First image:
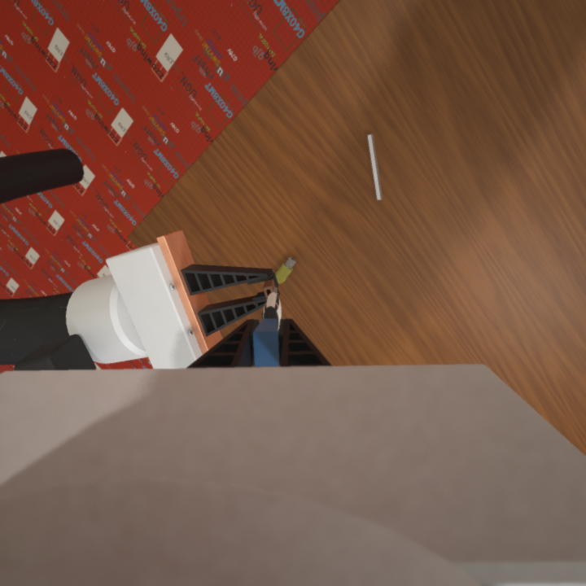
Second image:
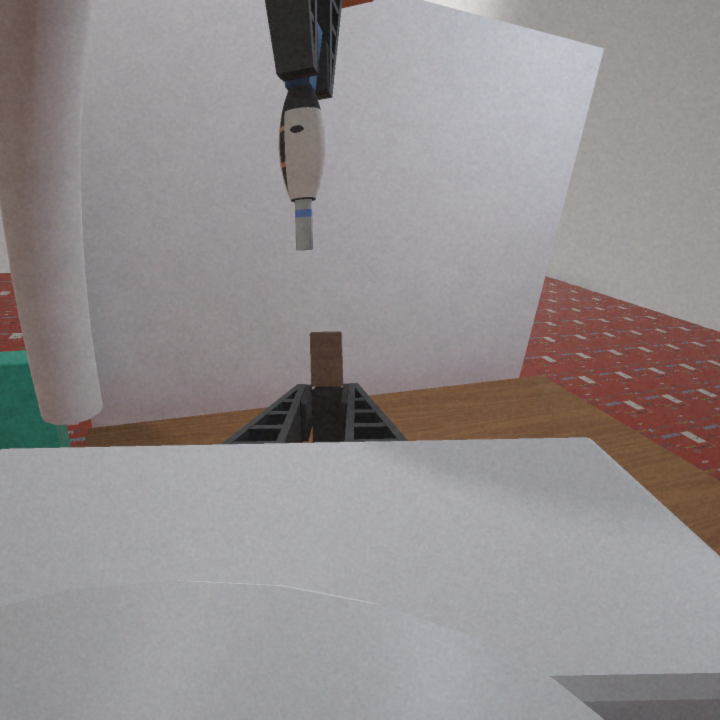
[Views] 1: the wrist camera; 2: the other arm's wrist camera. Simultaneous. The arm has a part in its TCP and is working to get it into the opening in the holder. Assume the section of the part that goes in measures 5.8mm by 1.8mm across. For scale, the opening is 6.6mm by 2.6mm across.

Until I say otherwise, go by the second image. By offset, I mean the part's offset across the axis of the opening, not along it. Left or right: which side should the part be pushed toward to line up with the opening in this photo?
right
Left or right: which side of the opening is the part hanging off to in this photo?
left
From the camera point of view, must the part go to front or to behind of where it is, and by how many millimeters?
To front, 8 mm
